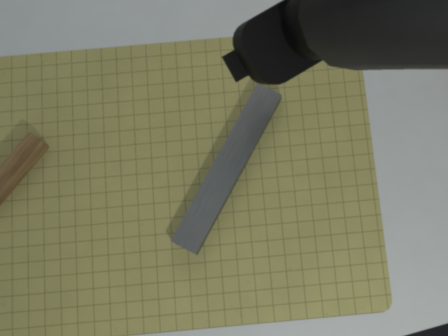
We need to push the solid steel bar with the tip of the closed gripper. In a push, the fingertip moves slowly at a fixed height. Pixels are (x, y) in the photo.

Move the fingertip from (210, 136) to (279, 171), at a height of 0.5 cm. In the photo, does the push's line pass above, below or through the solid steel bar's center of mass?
Above it

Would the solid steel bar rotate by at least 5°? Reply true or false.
true
